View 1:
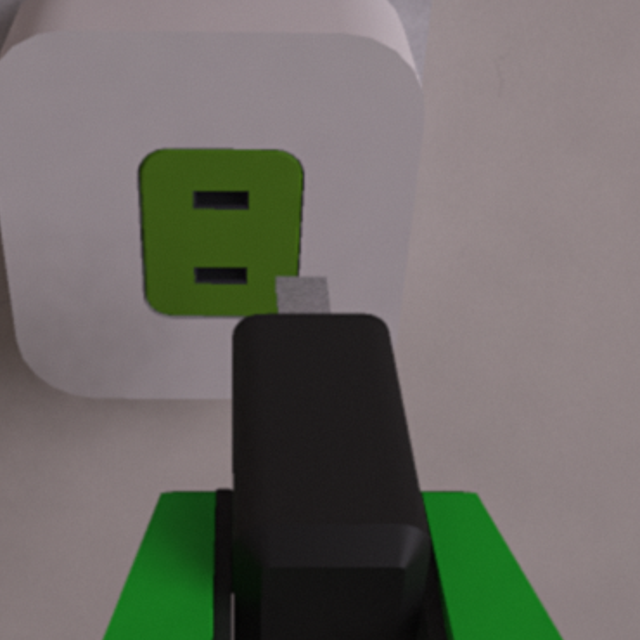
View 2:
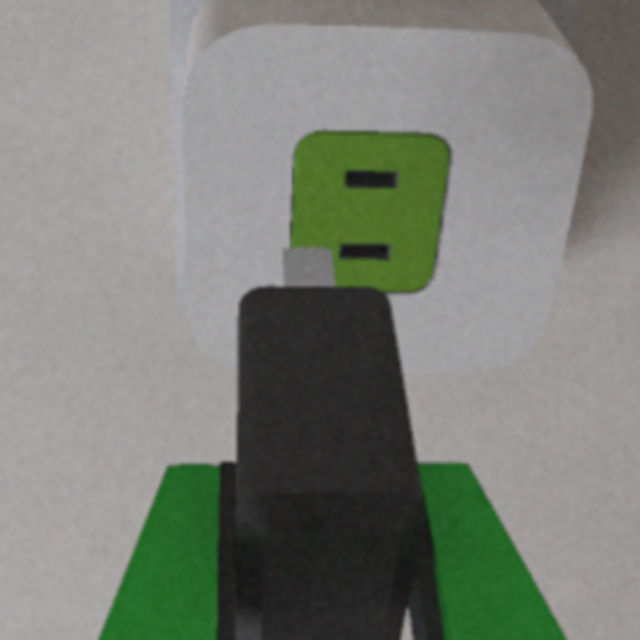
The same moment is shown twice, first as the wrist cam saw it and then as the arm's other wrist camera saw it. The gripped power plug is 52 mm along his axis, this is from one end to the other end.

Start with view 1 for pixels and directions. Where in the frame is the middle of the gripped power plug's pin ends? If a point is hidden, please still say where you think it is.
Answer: [299, 320]
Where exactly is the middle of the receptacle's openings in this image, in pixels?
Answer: [220, 238]
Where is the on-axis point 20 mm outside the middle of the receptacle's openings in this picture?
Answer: [219, 322]
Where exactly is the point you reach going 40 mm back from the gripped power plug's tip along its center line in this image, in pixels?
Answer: [319, 555]
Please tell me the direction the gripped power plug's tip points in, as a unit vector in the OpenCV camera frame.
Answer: [-0.01, -0.61, 0.79]
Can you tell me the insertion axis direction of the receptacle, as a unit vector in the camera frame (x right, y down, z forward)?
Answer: [0.00, -0.61, 0.79]
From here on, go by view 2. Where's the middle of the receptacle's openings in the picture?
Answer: [368, 216]
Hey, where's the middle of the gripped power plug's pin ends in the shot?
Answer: [304, 290]
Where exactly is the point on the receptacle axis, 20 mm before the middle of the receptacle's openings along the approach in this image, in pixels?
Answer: [382, 296]
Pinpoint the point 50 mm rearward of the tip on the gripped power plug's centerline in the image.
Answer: [324, 595]
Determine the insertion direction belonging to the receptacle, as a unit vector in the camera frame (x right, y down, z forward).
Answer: [0.00, -0.61, 0.79]
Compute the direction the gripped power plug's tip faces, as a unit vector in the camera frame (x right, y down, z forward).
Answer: [0.01, -0.62, 0.78]
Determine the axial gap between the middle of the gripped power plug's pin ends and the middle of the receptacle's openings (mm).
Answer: 19 mm
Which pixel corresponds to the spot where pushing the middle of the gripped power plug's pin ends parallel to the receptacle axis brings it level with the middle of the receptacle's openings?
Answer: [298, 214]
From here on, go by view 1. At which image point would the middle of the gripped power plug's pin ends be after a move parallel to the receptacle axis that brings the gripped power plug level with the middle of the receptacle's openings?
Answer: [293, 240]
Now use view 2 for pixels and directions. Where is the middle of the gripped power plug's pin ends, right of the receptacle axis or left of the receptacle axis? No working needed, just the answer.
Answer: left
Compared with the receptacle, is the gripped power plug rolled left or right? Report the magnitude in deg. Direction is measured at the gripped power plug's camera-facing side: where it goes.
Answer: left, 1°
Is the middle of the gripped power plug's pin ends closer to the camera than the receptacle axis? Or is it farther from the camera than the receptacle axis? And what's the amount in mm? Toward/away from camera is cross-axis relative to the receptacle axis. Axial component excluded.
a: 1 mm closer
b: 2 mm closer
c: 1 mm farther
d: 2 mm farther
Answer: b
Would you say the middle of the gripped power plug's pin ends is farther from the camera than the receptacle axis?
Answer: no
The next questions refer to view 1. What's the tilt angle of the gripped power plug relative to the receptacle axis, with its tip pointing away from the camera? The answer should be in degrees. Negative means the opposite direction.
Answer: 1
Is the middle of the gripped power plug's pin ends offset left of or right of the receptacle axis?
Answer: right
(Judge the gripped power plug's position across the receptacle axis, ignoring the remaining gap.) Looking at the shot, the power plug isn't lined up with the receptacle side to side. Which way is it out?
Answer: Right
